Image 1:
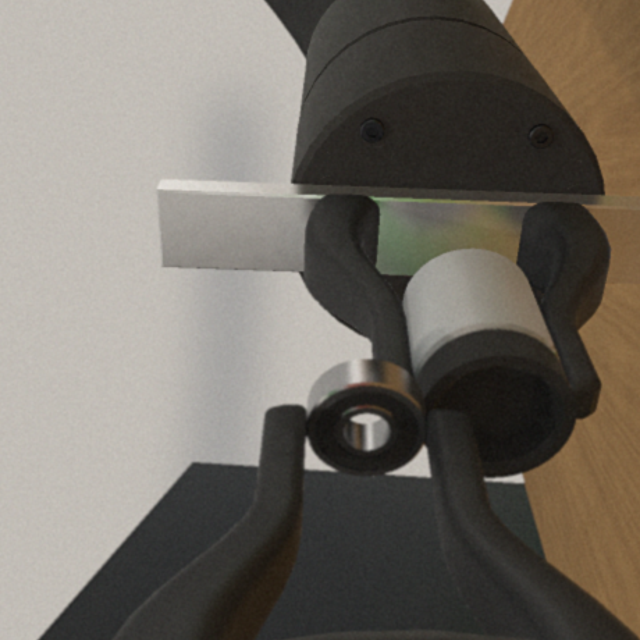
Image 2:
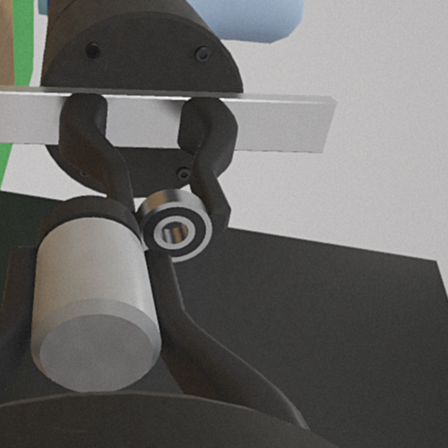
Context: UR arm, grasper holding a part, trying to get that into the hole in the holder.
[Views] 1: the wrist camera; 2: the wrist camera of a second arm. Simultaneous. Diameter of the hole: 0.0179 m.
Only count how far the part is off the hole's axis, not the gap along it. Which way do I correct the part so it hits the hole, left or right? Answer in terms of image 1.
right
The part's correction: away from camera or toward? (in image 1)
Away from the camera.
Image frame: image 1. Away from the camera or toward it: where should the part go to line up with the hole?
Away from it
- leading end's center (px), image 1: [365, 406]
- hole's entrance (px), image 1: [497, 419]
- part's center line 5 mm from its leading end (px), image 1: [366, 430]
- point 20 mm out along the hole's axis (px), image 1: [525, 528]
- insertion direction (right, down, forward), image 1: [0.02, -0.45, 0.89]
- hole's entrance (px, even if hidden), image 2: [89, 237]
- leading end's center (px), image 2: [174, 232]
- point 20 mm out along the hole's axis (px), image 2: [86, 188]
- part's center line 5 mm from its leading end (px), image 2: [170, 219]
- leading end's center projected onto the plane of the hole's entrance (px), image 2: [174, 233]
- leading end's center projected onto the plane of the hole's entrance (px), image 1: [365, 405]
